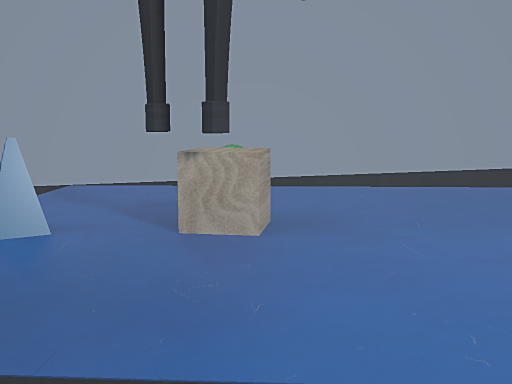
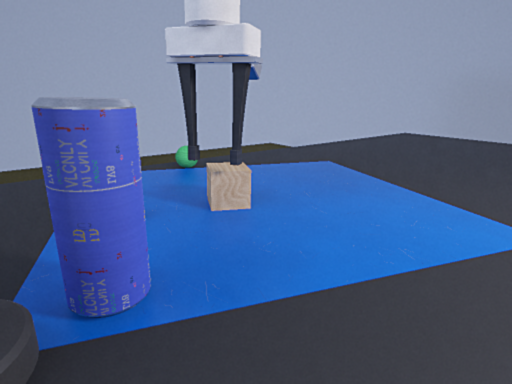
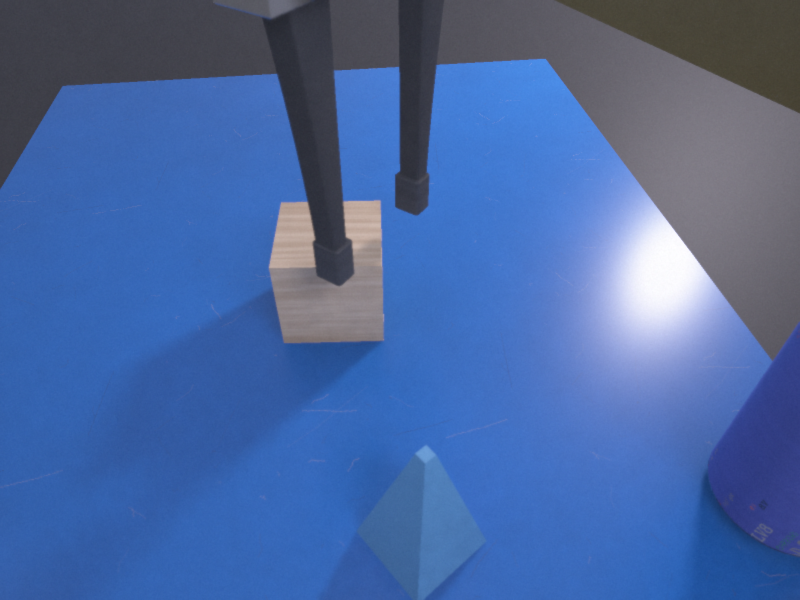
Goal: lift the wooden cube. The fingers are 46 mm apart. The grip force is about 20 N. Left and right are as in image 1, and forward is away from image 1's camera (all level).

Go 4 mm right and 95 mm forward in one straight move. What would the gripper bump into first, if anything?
Nothing
